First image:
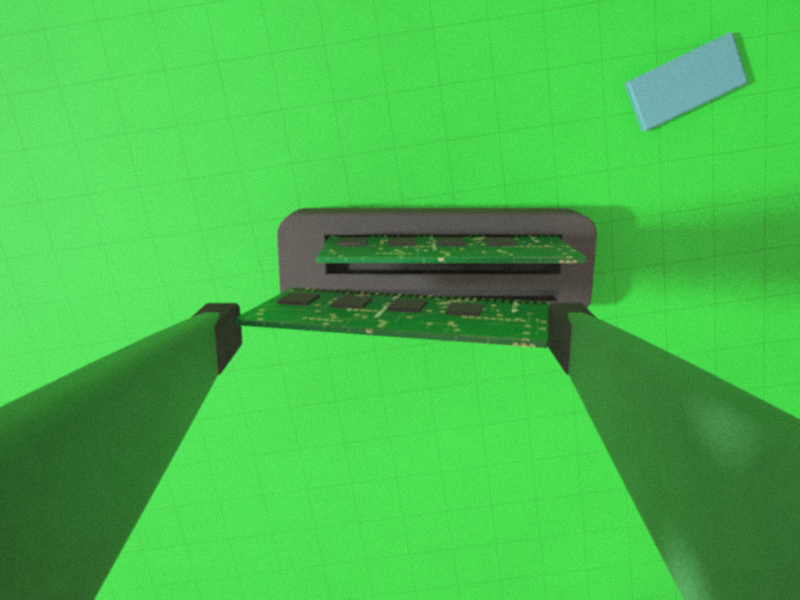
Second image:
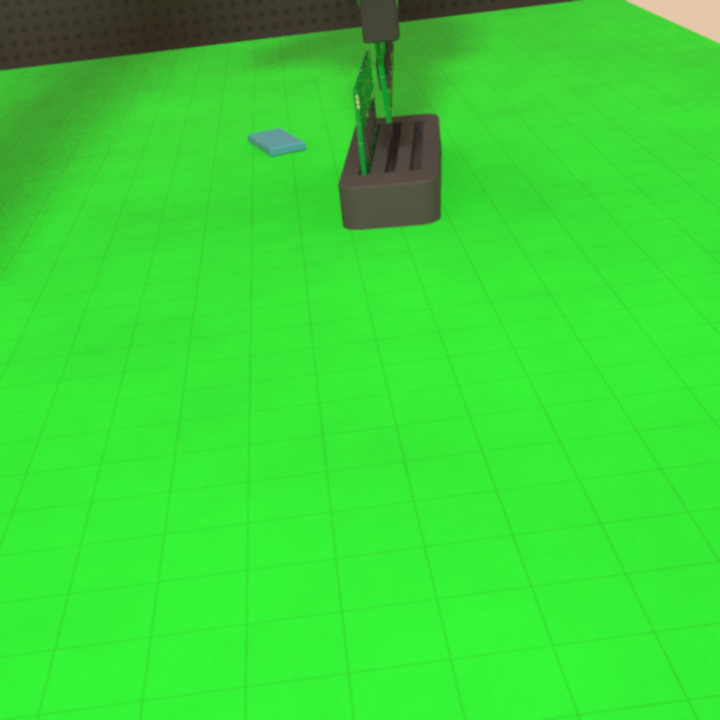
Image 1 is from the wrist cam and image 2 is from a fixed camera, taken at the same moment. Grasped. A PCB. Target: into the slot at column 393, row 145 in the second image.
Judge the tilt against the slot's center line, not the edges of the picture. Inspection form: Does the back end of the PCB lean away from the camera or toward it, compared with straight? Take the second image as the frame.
The back end leans 13° toward the camera.

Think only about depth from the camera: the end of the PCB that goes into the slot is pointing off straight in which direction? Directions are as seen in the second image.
Away from the camera

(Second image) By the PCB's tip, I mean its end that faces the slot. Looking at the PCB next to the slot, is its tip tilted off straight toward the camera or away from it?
Its tip is tilted off away from the camera.

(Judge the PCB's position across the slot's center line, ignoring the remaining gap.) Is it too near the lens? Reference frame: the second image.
Yes

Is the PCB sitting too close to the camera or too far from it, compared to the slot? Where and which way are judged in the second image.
Too close

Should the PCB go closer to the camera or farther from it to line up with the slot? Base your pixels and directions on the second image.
Farther

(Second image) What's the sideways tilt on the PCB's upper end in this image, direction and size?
Left, 3°

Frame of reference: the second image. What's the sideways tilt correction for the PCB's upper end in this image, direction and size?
Right, 3°

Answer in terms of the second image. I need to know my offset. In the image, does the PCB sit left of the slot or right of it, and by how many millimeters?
Right of it, 1.3 mm
